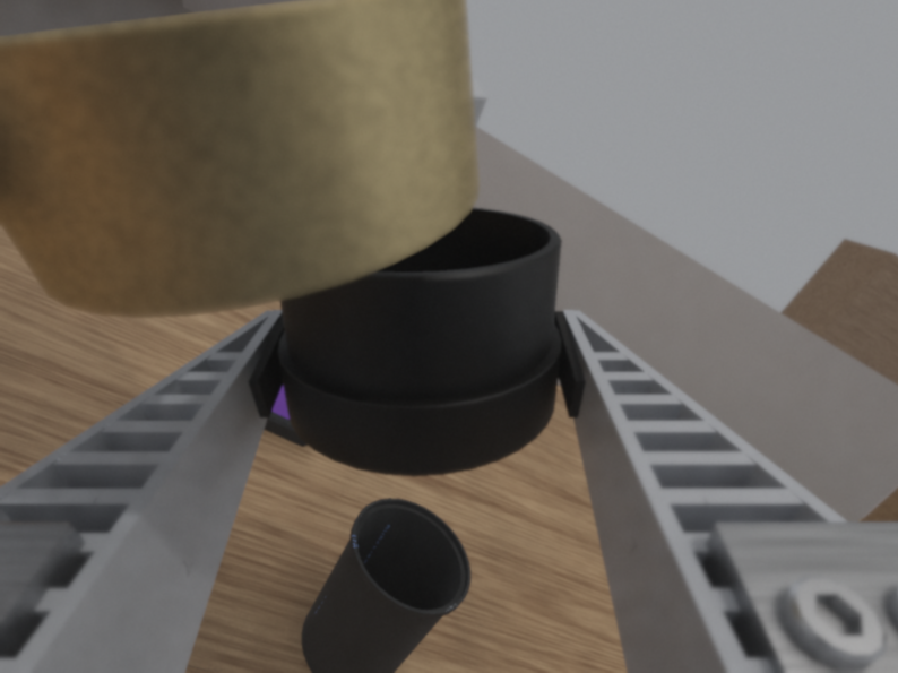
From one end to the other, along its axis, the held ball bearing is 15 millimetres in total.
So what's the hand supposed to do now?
Tilt the held ball bearing's back end 7° right and 8° away from the camera, pivoting on its leading end. Move the held ball bearing 1.60 cm right and 2.38 cm away from the camera. Then push it straight in.
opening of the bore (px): (418, 231)
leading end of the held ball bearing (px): (276, 206)
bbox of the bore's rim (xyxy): [283, 206, 550, 272]
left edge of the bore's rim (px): (284, 237)
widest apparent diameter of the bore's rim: 267 px
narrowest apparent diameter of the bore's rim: 66 px
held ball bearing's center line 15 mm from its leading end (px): (218, 18)
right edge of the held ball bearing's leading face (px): (474, 175)
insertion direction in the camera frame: [0.00, 0.90, 0.43]
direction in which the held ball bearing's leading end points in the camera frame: [0.10, 0.82, 0.57]
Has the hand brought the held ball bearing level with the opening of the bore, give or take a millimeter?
no
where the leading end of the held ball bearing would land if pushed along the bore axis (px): (289, 293)
